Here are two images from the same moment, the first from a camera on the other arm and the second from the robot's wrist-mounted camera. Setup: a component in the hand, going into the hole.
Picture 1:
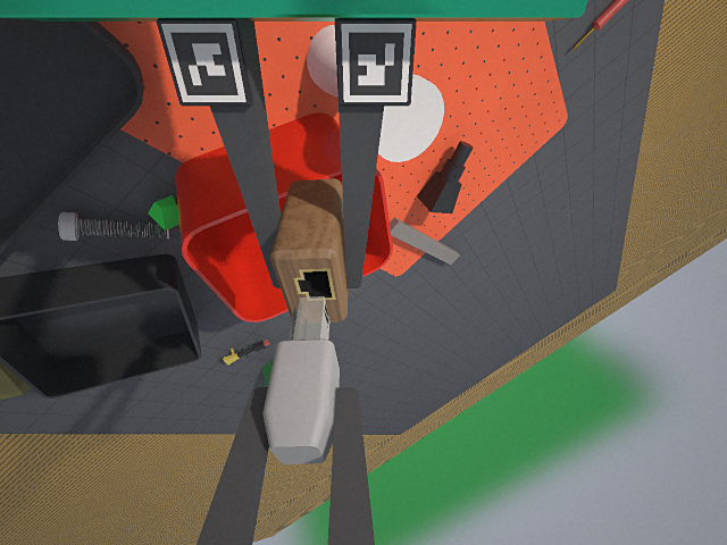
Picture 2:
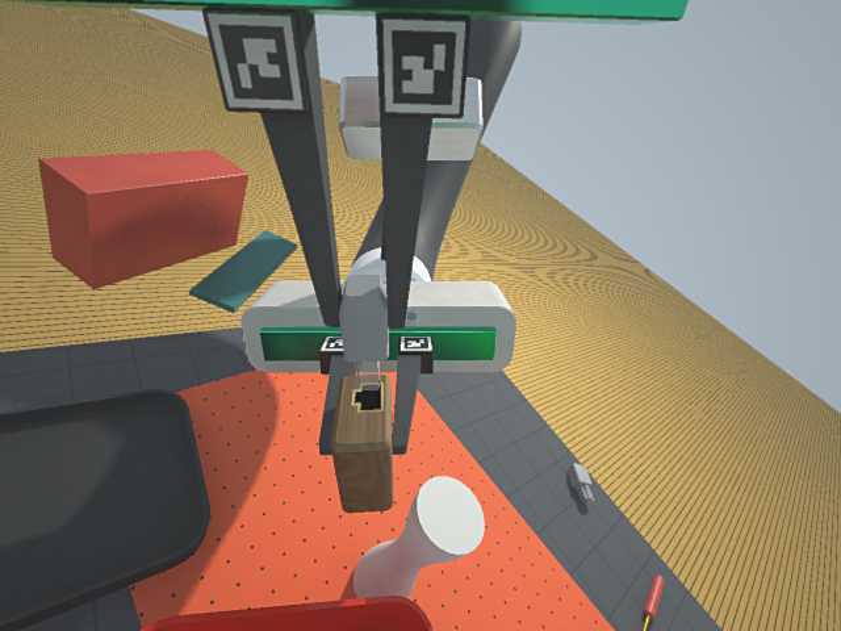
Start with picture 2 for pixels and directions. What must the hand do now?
It's lined up and straight, so guide it straight in.
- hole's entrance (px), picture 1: (318, 285)
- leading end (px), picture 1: (315, 309)
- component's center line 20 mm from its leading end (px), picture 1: (307, 375)
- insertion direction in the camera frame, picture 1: [-0.01, -0.72, 0.69]
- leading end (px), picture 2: (370, 378)
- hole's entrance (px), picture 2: (371, 396)
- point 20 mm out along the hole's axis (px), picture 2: (367, 354)
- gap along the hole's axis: 0.91 cm
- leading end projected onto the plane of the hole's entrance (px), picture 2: (371, 396)
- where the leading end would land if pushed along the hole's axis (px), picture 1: (318, 285)
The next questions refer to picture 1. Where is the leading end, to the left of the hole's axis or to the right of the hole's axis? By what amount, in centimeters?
right, 0.01 cm
